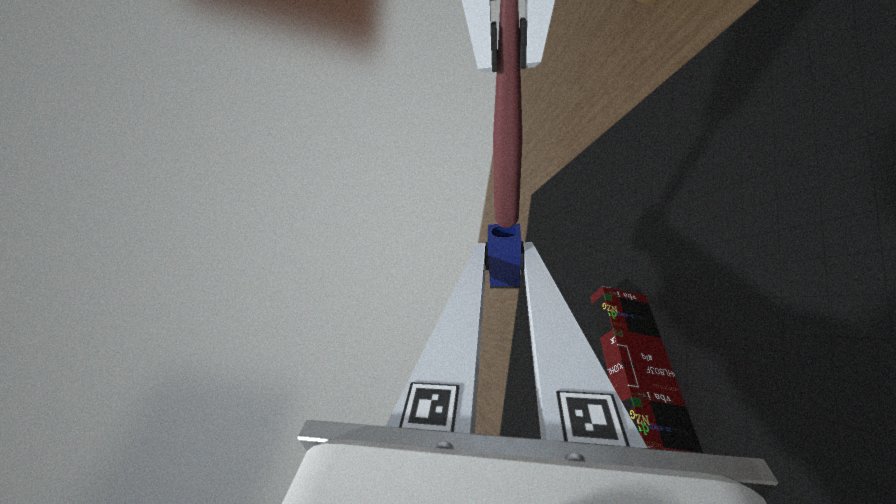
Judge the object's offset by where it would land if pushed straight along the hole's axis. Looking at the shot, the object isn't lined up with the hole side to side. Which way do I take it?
Left
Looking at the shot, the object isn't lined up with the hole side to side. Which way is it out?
Right
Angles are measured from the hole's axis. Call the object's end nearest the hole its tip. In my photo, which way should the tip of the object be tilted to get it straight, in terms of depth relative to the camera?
Toward the camera
